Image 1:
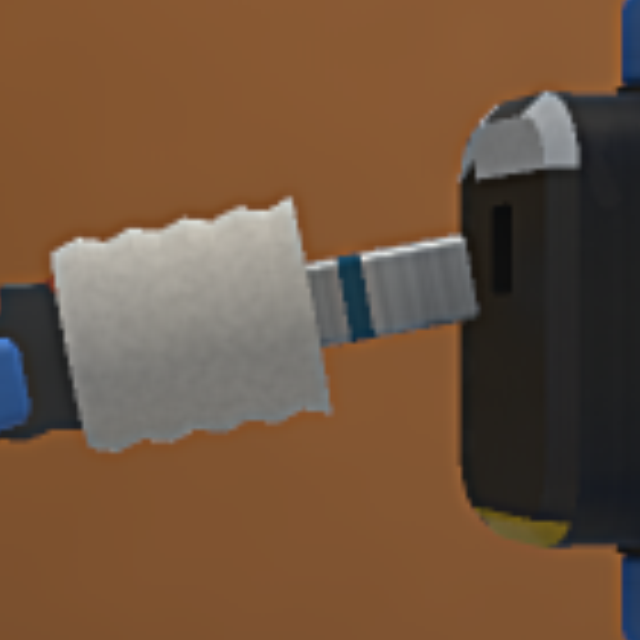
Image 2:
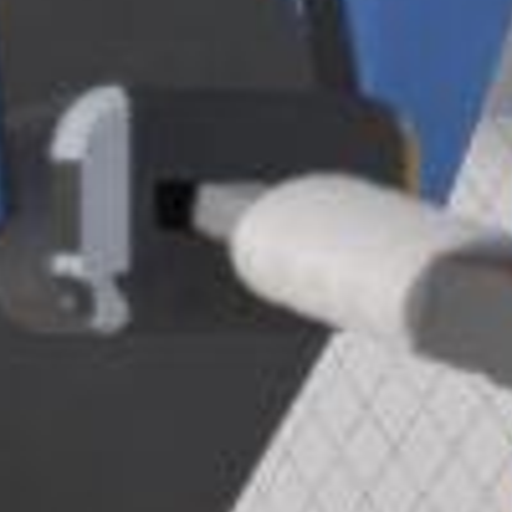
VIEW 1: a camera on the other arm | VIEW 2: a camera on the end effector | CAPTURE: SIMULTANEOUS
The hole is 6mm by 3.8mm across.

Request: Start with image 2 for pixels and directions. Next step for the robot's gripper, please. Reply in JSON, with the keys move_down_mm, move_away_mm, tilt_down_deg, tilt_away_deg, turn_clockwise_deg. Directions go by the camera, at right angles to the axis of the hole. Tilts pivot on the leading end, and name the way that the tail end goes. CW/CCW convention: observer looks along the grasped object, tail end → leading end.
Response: {"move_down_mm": -0.3, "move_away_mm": -1.7, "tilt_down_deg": -16, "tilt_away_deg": -9, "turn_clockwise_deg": -2}

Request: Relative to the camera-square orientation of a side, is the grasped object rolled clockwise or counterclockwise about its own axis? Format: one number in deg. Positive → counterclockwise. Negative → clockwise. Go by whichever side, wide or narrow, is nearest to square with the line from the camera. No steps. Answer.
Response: 15
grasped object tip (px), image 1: [468, 276]
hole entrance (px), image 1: [501, 250]
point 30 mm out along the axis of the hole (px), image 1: [58, 247]
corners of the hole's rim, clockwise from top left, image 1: [490, 206], [513, 203], [513, 295], [490, 295]
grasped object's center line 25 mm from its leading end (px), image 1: [99, 345]
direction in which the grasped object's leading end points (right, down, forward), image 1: [0.98, -0.18, -0.09]
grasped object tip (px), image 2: [228, 206]
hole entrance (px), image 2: [192, 205]
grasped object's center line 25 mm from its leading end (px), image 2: [465, 295]
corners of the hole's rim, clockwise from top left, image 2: [153, 178], [230, 179], [229, 232], [153, 231]
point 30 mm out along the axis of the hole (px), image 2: [410, 183]
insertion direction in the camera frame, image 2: [-0.30, -0.04, 0.95]
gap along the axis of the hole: 0.002 m
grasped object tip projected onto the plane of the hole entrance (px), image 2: [214, 207]
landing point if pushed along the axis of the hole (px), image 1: [501, 276]
